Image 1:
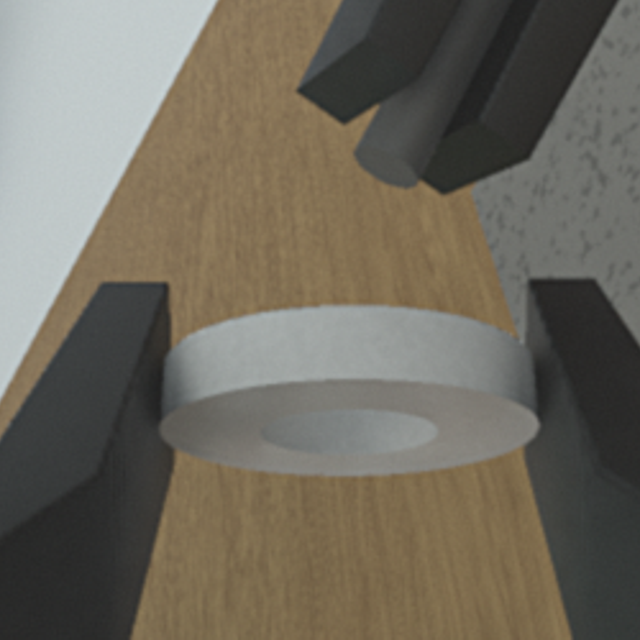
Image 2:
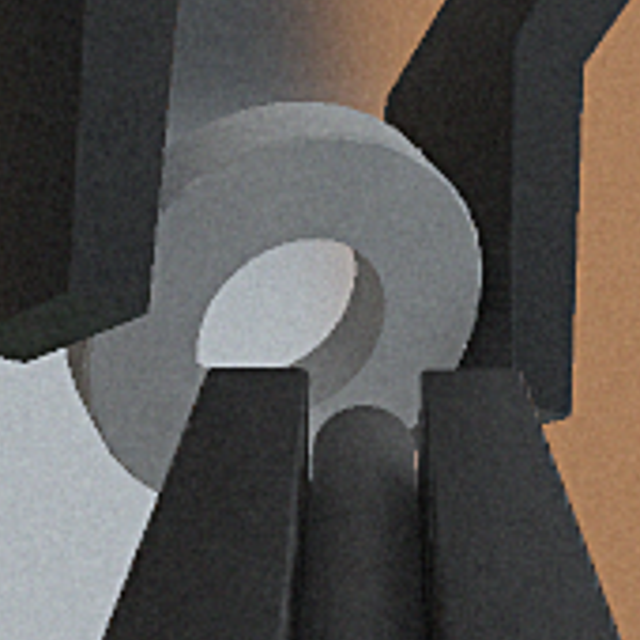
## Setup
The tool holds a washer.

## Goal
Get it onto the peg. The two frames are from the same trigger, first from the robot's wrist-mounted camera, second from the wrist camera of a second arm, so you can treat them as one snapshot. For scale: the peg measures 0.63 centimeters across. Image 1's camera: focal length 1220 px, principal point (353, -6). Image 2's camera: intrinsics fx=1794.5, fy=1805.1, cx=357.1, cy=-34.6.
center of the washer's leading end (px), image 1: (348, 366)
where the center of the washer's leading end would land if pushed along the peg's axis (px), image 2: (281, 437)
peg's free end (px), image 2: (363, 454)
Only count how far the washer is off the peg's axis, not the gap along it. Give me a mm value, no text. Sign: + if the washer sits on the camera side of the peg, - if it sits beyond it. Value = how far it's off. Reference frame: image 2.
0.8
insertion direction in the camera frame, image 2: [-0.01, 0.18, -0.98]
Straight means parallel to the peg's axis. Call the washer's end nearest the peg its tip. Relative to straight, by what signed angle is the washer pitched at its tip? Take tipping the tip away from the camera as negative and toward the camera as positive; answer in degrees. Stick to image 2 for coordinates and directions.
-11.1°
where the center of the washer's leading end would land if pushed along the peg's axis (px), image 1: (435, 196)
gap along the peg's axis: 16.7 mm
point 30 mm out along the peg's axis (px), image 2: (365, 276)
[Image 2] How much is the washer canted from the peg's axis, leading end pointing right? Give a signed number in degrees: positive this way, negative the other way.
25.1
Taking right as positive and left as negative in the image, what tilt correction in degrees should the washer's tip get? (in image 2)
-25.1°
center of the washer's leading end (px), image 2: (293, 330)
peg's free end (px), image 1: (385, 167)
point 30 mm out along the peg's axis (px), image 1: (211, 490)
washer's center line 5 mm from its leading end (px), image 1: (349, 430)
